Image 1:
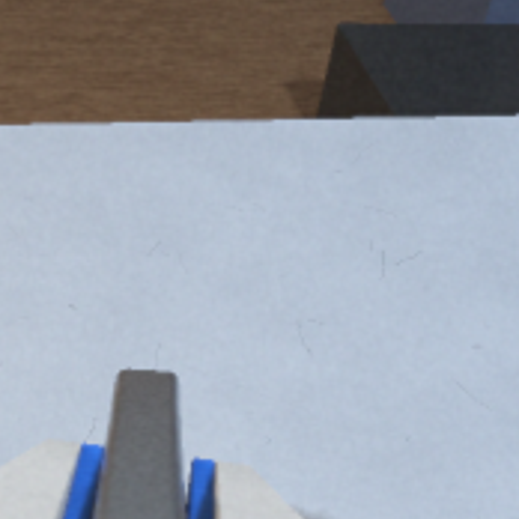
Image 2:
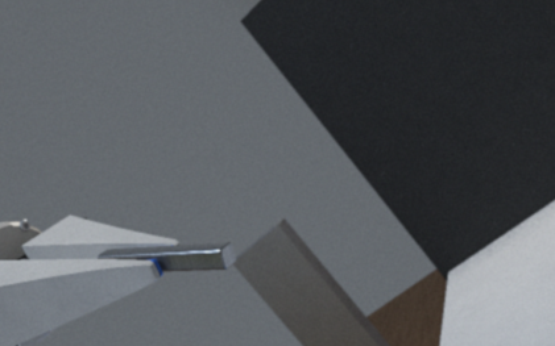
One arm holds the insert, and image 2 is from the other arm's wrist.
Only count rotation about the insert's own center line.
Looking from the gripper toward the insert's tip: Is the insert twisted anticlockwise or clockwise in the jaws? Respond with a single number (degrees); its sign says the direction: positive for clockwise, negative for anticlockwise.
-4
